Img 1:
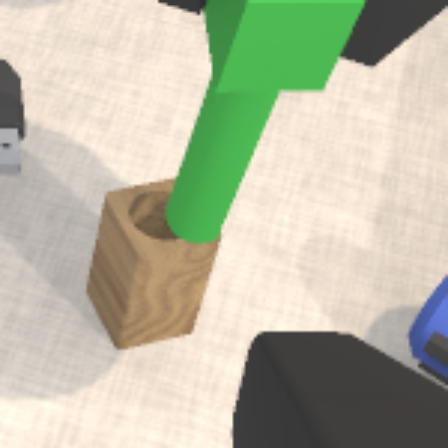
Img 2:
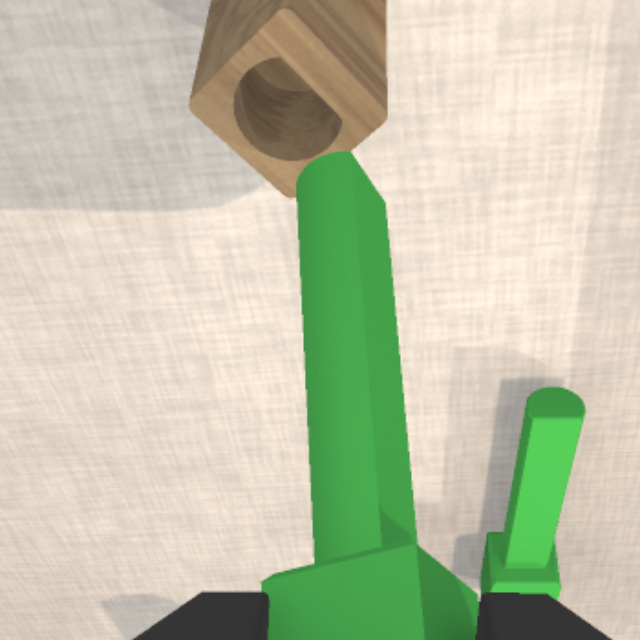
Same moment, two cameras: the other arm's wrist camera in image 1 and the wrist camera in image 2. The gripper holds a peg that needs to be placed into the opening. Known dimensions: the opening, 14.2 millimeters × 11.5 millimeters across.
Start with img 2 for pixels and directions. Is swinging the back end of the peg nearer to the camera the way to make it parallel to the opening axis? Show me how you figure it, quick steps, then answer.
If it were straight, the peg would be seen about 34° from end-on
It's seen about 47° from end-on
Its back end leans 47 - 34 = 13° further from the camera, so its tip points nearer to the camera
Final answer: Yes
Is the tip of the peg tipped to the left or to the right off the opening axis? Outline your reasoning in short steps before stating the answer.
Tip at [344, 186]
50 mm back along its center line: [370, 540]
If it were straight, that would be at [332, 485]
The difference has a component of 46.6 px to the right
At about 9.57 px/mm, that's 46.6 / 9.57 = 4.9 mm
Its back end leans asin(4.9 / 50) = 6° that way, so its tip points to the left
Final answer: Left
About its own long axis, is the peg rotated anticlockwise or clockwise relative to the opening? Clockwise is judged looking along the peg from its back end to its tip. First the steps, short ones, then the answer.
Across its tip, its midline runs from [311, 199] to [378, 172]
Matched to the opening, that would run from [317, 205] to [372, 165]
So it's rolled about 16° clockwise
Final answer: Clockwise
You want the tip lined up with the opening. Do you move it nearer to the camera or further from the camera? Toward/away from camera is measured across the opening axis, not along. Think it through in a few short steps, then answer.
Img 2: tip at [344, 186], opening at [288, 111]
Img 1: tip at [196, 217], opening at [163, 215]
Let g be the gap along the axis, d the offset away from img 2's camera, and s the offset to the right in img 2
s ≈ 7.8 mm
In img 2 it looks 7.7 mm out along the axis: 0.5 g + 0.86 d - 0.05 s = 7.7
In img 1 it looks 1.2 mm out along the axis: 0.71 g - 0.68 d - 0.17 s = 1.2
Solving: g = 8.1 mm, d = 4.7 mm
Final answer: Nearer
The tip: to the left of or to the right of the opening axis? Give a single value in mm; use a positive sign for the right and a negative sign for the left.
7.8
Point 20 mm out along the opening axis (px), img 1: [180, 145]
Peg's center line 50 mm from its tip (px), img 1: [254, 68]
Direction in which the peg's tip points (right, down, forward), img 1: [-0.01, 0.47, 0.88]
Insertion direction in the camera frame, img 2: [0.00, -0.81, 0.58]
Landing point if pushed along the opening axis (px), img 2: [345, 150]
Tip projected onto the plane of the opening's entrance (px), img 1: [188, 244]
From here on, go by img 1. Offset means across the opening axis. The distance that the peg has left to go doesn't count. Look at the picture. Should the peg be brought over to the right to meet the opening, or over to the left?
left
